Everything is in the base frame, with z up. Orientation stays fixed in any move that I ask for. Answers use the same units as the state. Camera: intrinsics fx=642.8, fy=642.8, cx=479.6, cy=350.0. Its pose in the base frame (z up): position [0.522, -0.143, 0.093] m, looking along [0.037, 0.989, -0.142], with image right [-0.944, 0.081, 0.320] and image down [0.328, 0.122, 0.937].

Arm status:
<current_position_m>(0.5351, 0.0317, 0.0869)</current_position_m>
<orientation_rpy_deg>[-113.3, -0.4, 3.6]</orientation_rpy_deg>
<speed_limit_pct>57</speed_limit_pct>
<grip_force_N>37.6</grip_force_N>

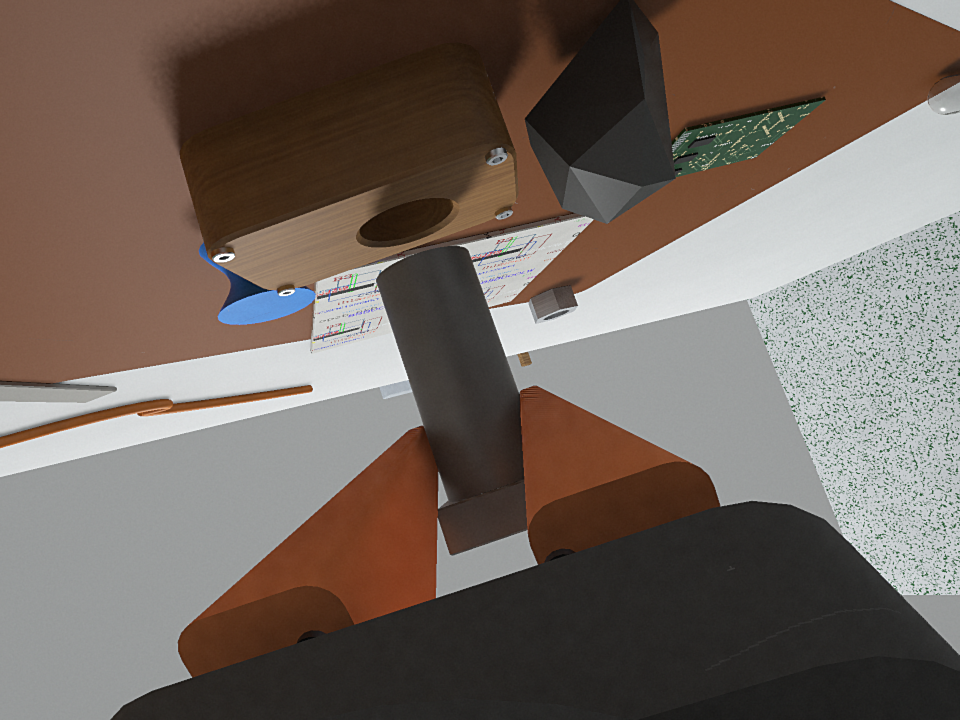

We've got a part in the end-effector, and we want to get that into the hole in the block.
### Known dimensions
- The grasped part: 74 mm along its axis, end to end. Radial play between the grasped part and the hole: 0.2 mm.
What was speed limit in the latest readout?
57%
